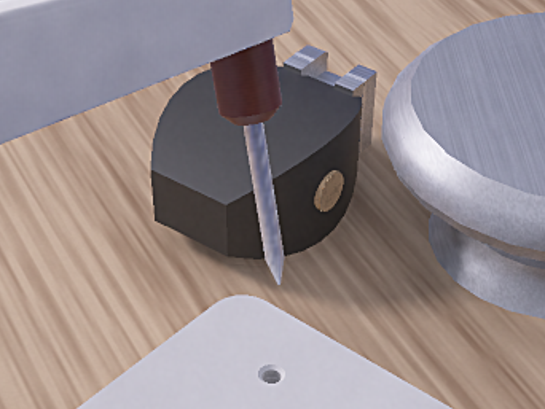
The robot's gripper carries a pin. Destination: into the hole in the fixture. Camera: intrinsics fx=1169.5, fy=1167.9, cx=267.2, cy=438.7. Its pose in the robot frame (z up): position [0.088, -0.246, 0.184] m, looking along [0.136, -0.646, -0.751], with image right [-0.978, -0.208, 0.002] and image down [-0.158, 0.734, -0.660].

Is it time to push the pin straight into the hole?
No. Tilt the pin's back end 9° right and 18° toward the camera, pivoting on its tip. Shift the pin 1.3 mm left and 3.3 mm toward the camera. Then push it straight in.
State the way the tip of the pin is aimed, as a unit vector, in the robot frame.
[-0.22, 0.27, -0.94]
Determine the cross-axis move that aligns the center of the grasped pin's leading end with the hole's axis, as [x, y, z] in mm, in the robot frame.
[0.6, 3.5, 0.0]
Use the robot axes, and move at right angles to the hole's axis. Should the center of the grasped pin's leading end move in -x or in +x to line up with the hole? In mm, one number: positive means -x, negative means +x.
-0.6
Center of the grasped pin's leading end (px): [279, 284]
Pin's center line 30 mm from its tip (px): [252, 121]
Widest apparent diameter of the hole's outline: 19 px
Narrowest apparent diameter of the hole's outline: 14 px
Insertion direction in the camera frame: [0.00, 0.66, 0.75]
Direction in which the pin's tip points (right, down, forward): [0.15, 0.85, 0.50]
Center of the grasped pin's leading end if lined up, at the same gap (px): [272, 296]
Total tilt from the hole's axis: 20°
